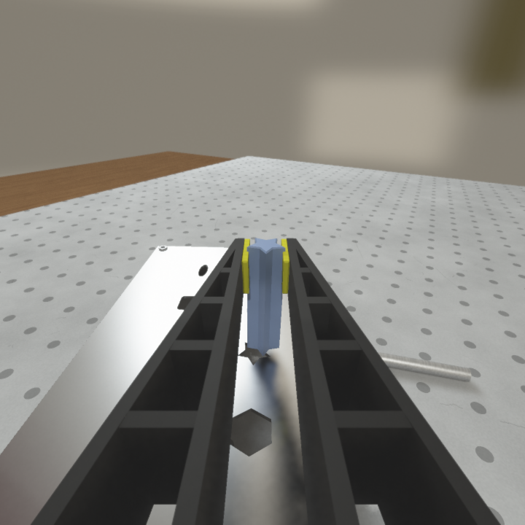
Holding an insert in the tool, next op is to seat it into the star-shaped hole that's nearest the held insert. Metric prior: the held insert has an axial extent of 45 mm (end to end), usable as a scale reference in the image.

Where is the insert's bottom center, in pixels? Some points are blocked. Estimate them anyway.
[263, 344]
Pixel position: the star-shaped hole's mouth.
[253, 352]
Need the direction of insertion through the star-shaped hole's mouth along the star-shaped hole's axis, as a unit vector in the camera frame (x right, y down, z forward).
[-0.03, 0.88, 0.47]
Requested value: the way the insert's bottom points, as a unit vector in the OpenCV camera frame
[-0.03, 0.88, 0.47]
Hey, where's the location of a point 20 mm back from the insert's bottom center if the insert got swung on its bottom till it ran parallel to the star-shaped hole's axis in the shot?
[264, 304]
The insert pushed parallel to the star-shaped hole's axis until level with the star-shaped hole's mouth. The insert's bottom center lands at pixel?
[263, 351]
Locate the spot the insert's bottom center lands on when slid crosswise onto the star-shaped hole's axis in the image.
[253, 345]
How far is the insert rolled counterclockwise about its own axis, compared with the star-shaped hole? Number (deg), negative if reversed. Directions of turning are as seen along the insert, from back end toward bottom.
0
